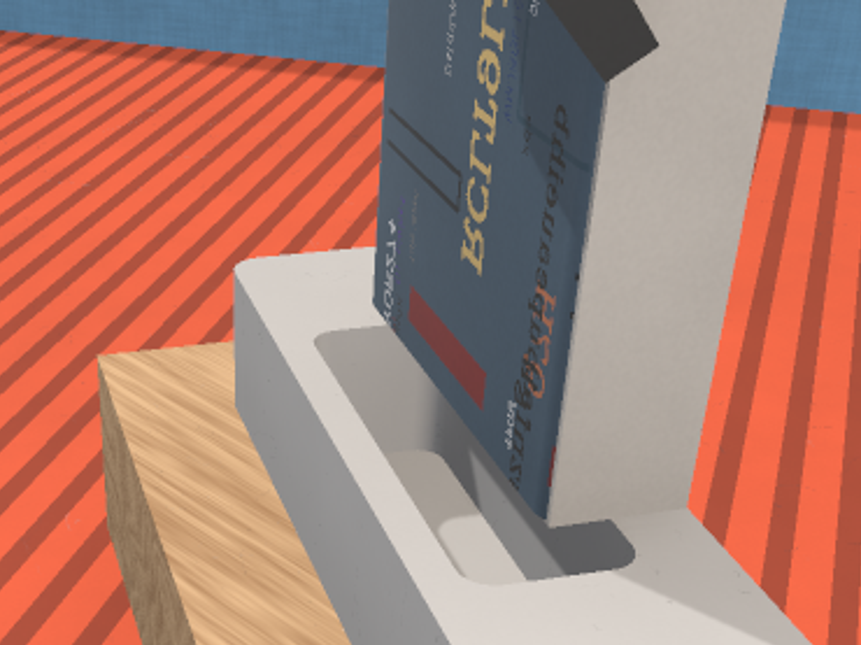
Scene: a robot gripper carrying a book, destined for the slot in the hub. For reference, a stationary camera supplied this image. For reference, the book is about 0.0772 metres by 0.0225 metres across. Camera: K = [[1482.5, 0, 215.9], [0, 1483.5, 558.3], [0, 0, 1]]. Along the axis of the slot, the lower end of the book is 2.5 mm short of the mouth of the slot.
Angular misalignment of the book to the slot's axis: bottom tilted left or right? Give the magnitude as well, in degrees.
0.0°
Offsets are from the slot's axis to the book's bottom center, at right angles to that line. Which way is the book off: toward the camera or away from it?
Away from the camera, 10.8 mm.
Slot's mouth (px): [455, 433]
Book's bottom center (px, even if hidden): [510, 391]
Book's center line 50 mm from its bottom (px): [545, 73]
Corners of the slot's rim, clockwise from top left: [307, 333], [445, 318], [648, 564], [468, 589]
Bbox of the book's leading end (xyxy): [371, 289, 687, 526]
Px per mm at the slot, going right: 6.5
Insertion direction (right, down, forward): [0.01, 0.83, 0.56]
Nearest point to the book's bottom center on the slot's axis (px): [456, 419]
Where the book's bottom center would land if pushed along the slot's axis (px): [508, 405]
